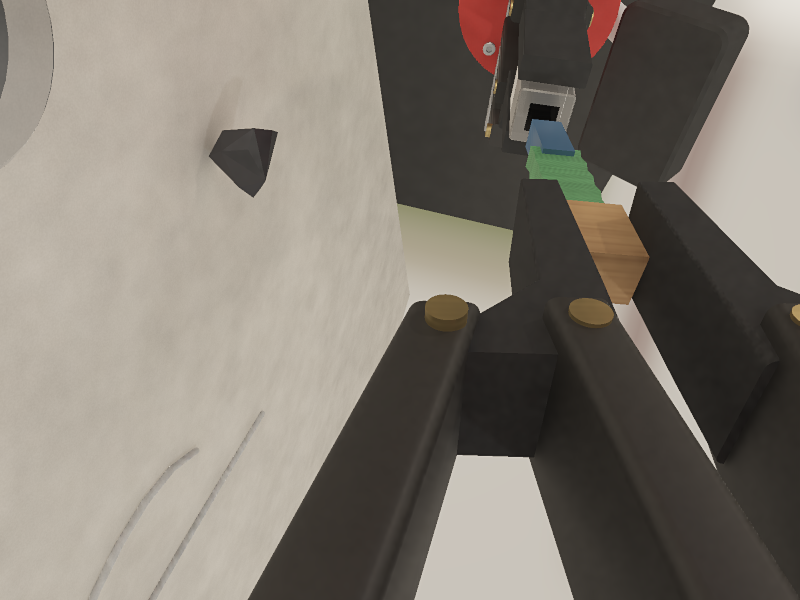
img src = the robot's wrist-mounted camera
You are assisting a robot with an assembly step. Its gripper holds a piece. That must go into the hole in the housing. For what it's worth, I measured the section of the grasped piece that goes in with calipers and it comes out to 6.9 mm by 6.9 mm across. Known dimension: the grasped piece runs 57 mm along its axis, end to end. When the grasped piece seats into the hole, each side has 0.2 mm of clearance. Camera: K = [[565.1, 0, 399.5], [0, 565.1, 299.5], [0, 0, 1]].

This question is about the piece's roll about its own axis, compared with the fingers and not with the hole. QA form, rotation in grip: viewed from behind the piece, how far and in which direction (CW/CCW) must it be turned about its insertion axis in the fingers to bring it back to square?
4° CCW
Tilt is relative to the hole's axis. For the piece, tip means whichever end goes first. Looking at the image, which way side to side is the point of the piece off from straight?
Left
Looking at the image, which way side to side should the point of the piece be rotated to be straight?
Right
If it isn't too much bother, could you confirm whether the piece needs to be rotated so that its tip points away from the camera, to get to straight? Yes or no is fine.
No
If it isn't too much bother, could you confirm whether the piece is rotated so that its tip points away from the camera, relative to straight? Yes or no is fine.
Yes
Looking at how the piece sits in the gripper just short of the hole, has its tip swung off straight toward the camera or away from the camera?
Its tip has swung 2° away from the camera.
